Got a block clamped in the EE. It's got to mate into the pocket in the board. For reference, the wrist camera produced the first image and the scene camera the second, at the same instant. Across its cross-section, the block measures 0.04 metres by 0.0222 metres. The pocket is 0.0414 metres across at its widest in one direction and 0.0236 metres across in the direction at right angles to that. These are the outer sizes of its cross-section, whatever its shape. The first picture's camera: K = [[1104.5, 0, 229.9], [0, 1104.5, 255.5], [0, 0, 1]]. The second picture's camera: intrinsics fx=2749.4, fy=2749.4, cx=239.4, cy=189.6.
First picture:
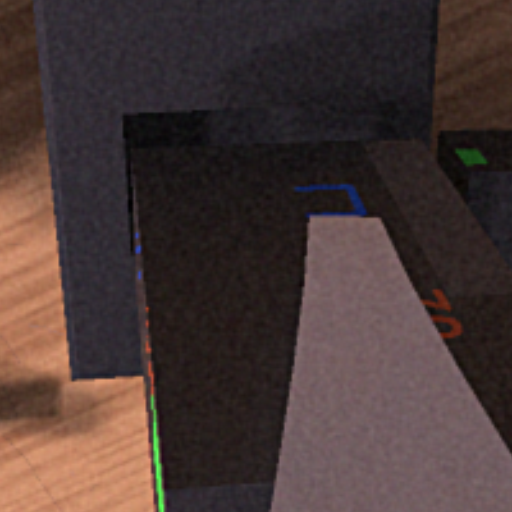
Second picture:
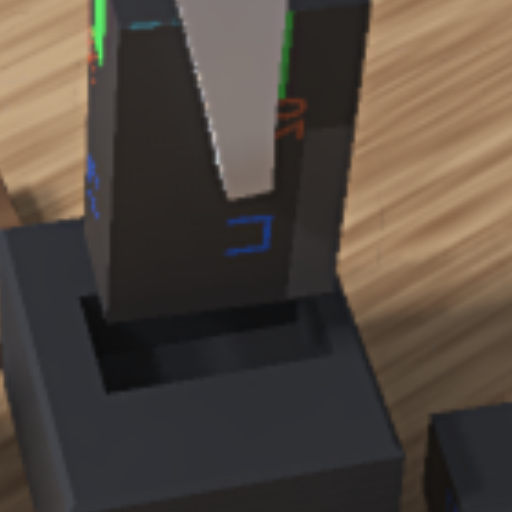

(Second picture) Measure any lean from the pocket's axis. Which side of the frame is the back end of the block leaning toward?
Right
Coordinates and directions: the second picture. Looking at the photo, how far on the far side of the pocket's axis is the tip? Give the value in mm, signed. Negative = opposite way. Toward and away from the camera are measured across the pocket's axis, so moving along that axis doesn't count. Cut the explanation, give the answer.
+1
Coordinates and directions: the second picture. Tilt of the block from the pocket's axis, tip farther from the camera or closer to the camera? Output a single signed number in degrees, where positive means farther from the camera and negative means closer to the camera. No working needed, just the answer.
+2
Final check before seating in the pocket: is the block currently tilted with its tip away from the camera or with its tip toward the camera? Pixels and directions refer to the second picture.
It is tilted with its tip 2° away from the camera.
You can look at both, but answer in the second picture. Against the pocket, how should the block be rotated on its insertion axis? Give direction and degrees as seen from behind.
Anticlockwise 2°
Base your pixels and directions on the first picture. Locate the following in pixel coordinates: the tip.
(275, 214)
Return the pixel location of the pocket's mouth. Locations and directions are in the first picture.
(260, 180)
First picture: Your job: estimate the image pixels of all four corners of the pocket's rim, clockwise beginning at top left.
(121, 114), (396, 100), (389, 241), (131, 255)
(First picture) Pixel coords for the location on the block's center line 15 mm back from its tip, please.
(292, 266)
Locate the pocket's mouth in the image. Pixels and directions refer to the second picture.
(205, 325)
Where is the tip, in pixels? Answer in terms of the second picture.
(207, 262)
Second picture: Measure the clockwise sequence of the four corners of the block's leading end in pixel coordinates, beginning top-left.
(83, 229), (303, 202), (333, 295), (106, 324)
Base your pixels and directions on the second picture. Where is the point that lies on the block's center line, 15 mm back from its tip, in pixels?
(212, 204)
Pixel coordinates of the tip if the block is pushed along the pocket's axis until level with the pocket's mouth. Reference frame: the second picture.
(206, 321)
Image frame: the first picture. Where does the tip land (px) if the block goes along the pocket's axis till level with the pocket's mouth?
(262, 173)
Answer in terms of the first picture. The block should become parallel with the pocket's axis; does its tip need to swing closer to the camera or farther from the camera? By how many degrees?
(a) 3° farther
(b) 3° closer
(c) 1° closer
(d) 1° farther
a
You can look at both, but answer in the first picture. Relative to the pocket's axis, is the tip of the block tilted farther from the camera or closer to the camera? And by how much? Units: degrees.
3° closer
